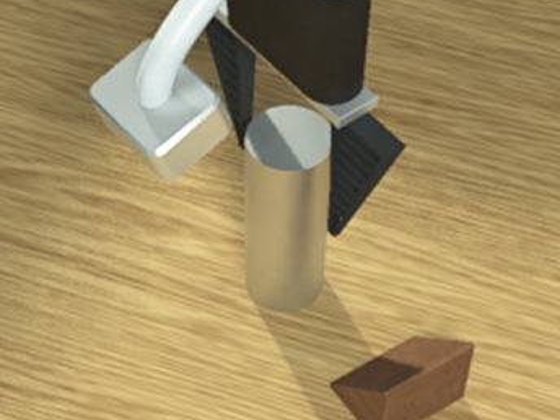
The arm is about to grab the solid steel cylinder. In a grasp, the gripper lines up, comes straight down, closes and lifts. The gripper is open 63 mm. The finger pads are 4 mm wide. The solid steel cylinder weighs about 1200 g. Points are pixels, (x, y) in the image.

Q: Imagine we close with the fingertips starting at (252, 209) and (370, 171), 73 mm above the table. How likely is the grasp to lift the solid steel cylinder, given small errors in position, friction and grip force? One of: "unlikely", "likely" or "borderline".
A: borderline
